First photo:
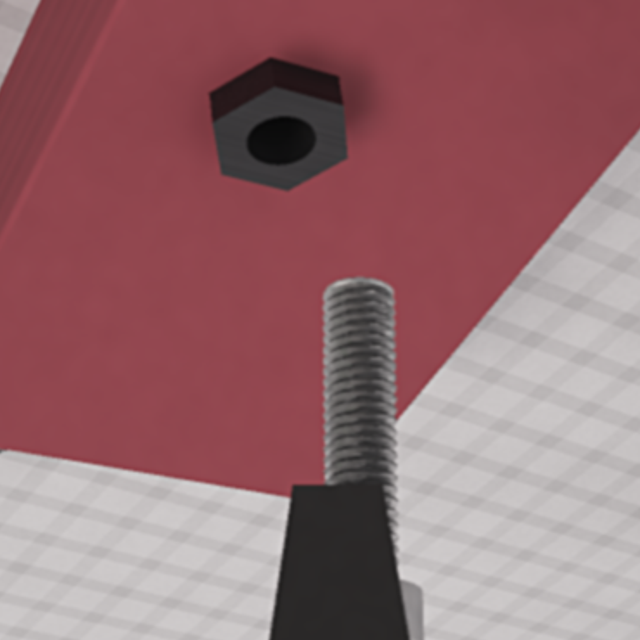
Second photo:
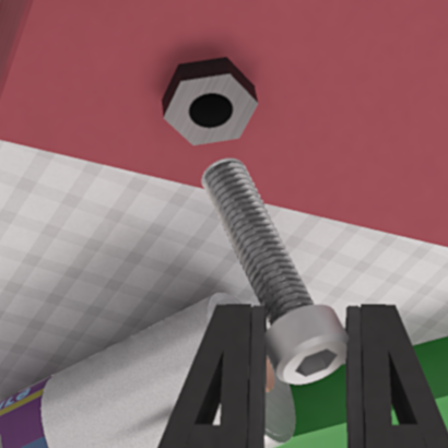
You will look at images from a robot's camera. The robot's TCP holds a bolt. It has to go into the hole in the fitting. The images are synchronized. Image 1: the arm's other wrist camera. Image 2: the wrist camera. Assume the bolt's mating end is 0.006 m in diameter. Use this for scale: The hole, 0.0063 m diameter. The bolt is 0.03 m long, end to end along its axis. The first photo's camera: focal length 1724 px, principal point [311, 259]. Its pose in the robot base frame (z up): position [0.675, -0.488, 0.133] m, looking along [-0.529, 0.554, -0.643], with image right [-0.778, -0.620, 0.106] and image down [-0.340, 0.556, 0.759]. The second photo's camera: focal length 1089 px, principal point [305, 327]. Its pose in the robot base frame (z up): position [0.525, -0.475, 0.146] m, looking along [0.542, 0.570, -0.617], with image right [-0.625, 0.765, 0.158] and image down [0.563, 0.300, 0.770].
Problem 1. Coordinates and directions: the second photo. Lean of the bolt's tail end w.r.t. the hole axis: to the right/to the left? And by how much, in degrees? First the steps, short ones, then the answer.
Tip at [222, 173]
30 mm back along its center line: [315, 360]
If it were straight, that would be at [252, 358]
The difference has a component of 62.0 px to the right
At about 8.91 px/mm, that's 62.0 / 8.91 = 7.0 mm
Its tail end leans asin(7.0 / 30) = 13° that way, so its tip points to the left
Answer: 13° right
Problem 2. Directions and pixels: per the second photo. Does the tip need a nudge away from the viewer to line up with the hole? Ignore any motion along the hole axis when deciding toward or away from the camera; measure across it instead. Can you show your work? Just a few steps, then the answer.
The second photo: tip at [222, 173], hole at [210, 110]
The first photo: tip at [358, 291], hole at [281, 141]
Let g be the gap along the axis, d the offset away from the second photo's camera, and s the offset to the right in the second photo
s ≈ 0.2 mm
In the second photo it looks 7.9 mm out along the axis: 0.64 g + 0.77 d = 7.9
In the first photo it looks 4.7 mm across the axis (right is positive): -1.0 d - 0.01 s = 4.7
Solving: g = 18.0 mm, d = -4.7 mm
Answer: yes
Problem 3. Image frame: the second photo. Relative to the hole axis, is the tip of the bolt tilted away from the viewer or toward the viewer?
toward
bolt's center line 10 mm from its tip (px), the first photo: [360, 403]
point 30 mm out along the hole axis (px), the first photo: [317, 414]
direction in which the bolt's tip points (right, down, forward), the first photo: [0.00, -0.90, 0.44]
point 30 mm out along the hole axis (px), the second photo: [236, 267]
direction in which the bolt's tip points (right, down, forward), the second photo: [-0.39, -0.78, 0.49]
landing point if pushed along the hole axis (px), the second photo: [208, 83]
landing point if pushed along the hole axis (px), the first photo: [334, 136]
